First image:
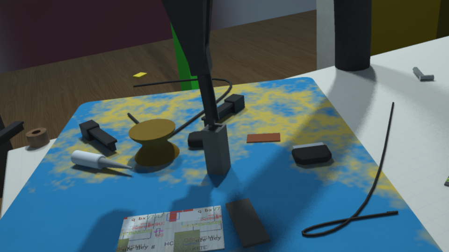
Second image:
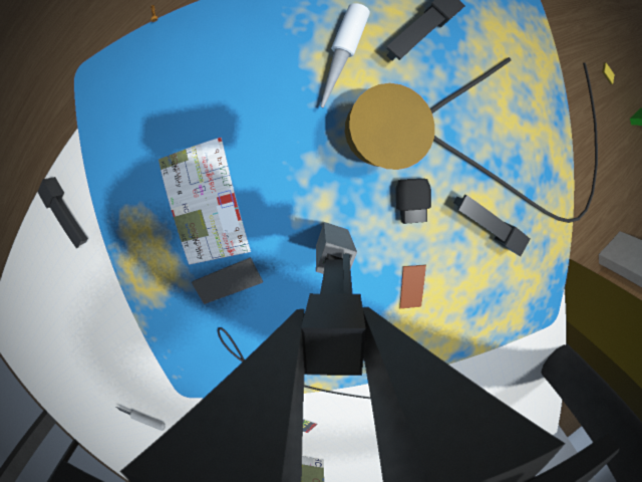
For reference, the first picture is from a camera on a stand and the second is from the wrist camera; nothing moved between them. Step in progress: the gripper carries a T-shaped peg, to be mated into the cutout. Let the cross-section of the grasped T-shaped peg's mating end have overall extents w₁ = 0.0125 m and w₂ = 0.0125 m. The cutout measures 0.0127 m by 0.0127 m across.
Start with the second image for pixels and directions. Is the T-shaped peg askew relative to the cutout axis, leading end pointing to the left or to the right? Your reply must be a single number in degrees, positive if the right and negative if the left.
+4
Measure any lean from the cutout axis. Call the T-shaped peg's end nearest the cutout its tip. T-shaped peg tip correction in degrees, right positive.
-4
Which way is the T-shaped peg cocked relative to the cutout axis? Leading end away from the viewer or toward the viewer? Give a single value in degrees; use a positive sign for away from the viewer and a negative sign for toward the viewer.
+3
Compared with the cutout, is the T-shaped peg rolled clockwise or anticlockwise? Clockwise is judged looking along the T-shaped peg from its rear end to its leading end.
anticlockwise
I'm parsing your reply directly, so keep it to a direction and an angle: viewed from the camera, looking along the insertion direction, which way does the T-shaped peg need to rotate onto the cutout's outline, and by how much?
clockwise 20°
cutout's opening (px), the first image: (213,127)
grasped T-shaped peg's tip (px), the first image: (212,122)
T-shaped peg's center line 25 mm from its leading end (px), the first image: (207,99)
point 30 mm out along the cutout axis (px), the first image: (209,98)
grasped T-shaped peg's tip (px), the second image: (337,264)
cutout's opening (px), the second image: (336,262)
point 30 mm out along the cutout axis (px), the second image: (340,286)
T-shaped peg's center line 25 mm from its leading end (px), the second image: (336,282)
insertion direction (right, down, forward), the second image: [-0.01, -0.30, 0.95]
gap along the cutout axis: 0.48 cm
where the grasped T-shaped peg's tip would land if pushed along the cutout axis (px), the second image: (336,261)
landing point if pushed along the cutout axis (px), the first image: (212,127)
